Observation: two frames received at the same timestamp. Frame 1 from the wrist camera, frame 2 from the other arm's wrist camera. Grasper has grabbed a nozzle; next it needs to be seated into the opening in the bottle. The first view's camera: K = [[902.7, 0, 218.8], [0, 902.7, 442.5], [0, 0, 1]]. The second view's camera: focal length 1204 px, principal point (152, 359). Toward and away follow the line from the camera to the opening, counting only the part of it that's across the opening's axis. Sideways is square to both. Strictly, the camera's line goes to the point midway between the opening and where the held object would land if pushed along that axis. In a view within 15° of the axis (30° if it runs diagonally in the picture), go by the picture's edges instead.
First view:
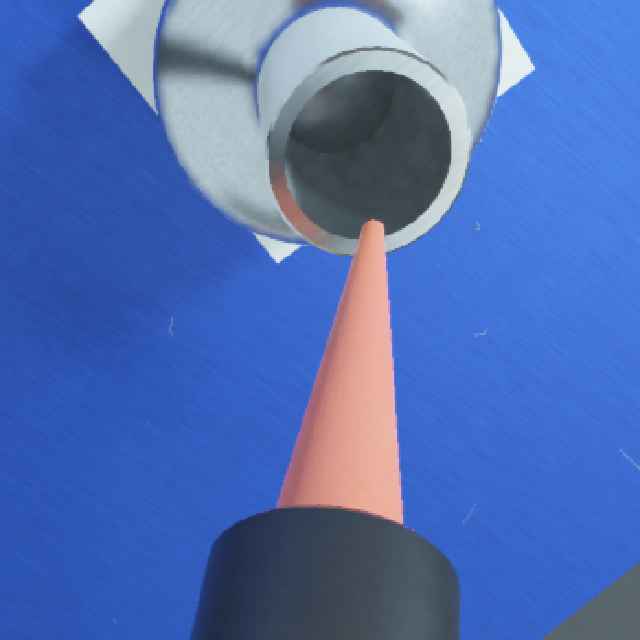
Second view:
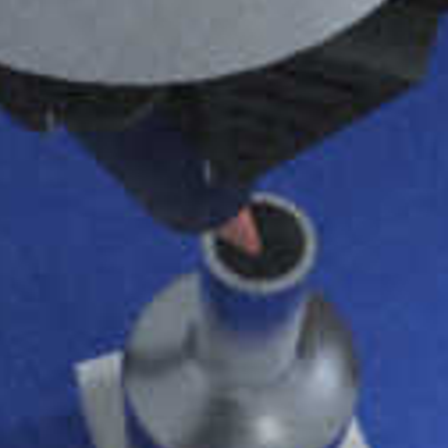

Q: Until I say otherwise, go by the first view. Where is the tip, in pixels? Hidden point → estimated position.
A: (373, 228)

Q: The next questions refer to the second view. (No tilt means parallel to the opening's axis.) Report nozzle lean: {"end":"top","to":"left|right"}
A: {"end":"top","to":"left"}

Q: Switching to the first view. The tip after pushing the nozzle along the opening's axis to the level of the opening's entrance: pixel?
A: (366, 211)

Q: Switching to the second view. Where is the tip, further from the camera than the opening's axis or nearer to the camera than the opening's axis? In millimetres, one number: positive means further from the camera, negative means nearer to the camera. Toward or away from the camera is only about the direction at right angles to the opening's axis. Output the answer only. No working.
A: -6.1

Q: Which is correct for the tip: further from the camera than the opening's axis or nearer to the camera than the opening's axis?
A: Nearer

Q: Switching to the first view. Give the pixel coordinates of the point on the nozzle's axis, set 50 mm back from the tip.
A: (325, 622)

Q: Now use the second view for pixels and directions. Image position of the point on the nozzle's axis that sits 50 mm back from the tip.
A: (191, 166)

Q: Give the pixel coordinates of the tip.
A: (253, 248)

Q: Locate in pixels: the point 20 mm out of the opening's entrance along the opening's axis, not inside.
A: (267, 185)

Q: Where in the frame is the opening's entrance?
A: (259, 240)

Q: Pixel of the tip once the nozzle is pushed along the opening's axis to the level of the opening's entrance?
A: (251, 265)

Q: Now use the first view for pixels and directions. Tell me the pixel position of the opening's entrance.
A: (367, 158)

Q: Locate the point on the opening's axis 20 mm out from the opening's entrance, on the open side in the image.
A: (392, 207)

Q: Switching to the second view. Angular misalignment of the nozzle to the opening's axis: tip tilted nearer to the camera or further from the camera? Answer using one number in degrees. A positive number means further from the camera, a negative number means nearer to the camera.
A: 17.7

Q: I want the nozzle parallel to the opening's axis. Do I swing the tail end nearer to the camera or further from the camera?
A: Further

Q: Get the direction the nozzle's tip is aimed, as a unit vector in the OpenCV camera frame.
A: [0.27, 0.17, 0.95]
